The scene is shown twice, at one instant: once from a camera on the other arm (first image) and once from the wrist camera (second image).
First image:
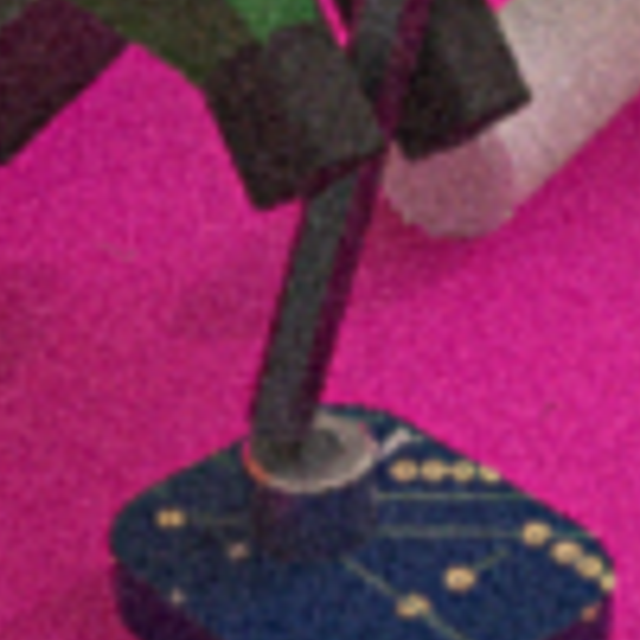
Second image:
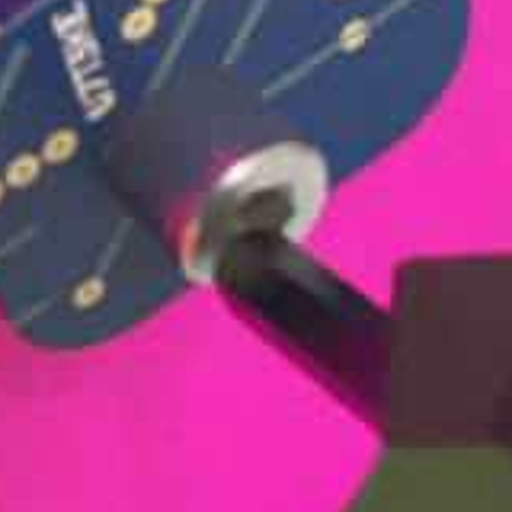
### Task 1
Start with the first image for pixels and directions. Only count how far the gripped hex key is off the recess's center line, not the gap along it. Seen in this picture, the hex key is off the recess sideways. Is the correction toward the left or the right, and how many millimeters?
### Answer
Toward the right, 2 mm

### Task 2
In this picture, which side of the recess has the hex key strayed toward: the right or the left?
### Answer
It has strayed toward the left.

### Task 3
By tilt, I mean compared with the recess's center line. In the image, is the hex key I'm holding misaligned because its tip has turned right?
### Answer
No

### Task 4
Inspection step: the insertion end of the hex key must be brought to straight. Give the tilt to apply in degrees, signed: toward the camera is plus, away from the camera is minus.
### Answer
-17°

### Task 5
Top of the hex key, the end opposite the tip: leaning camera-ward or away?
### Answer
Away
